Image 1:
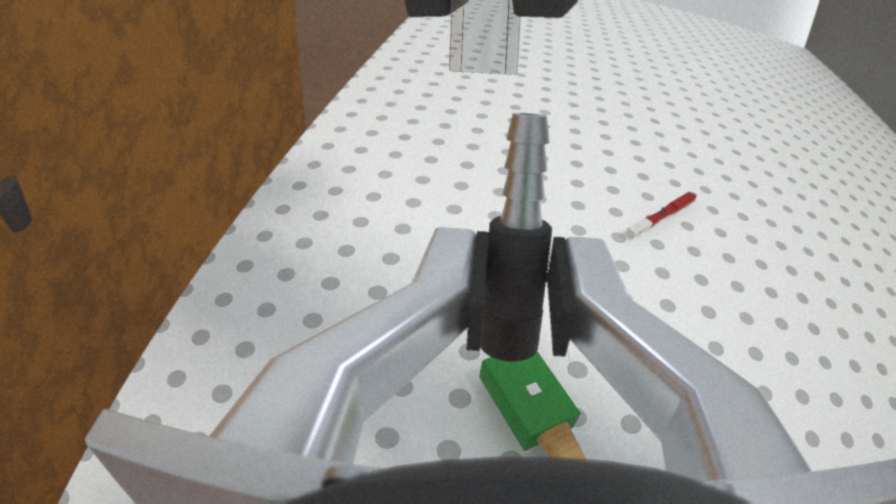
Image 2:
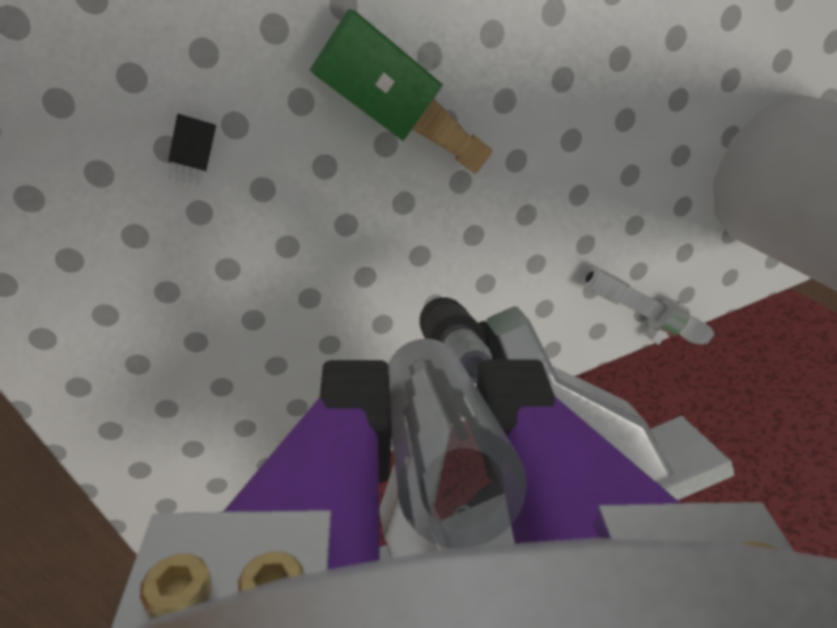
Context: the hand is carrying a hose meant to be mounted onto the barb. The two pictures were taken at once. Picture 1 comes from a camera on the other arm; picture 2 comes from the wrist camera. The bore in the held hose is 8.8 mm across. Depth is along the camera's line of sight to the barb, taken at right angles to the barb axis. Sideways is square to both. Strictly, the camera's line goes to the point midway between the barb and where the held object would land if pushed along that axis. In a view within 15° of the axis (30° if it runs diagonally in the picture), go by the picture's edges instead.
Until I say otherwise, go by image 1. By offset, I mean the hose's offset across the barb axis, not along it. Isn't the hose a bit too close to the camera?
No
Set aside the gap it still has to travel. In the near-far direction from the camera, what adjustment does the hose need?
Move it nearer the camera.
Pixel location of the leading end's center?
(483, 73)
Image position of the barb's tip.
(529, 114)
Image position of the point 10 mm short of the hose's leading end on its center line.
(485, 22)
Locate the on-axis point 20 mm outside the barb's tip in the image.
(536, 8)
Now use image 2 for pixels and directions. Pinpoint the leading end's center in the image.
(424, 375)
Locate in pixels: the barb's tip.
(475, 367)
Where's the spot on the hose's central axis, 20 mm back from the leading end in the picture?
(436, 413)
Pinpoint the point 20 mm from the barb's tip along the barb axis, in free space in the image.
(497, 399)
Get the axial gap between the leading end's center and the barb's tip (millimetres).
7.2
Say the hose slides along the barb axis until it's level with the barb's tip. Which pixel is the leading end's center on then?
(420, 365)
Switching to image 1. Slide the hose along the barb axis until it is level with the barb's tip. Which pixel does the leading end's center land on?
(481, 109)
